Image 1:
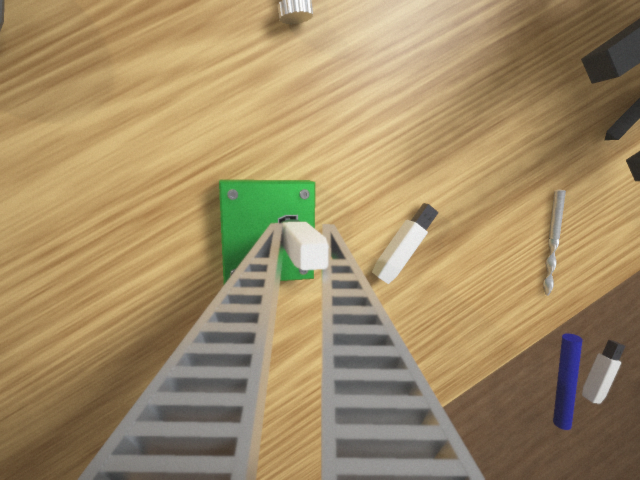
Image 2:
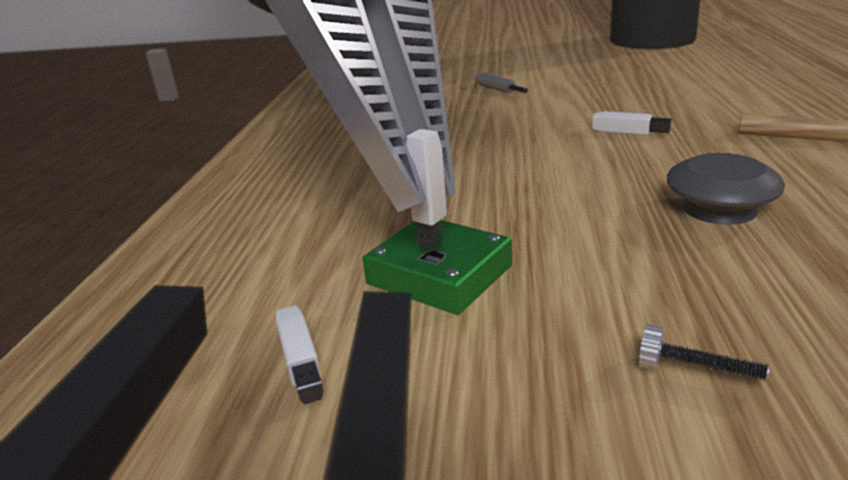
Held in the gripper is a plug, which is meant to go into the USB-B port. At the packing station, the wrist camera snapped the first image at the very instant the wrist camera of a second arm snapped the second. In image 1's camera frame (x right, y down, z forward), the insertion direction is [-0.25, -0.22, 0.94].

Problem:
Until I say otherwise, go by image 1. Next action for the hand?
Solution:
It's lined up and straight, so guide it straight in.
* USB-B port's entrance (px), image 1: (287, 225)
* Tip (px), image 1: (289, 228)
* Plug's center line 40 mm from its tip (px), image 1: (310, 251)
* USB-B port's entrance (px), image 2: (433, 256)
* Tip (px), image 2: (431, 244)
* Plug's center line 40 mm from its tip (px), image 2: (423, 150)
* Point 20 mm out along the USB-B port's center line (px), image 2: (429, 212)
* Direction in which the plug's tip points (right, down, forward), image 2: [0.08, 0.87, 0.48]
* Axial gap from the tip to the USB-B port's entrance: 5 mm
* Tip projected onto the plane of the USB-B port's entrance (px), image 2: (432, 256)
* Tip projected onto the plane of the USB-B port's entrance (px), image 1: (287, 226)
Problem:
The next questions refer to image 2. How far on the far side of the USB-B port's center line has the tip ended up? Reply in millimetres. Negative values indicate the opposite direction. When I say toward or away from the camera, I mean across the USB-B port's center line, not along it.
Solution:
0
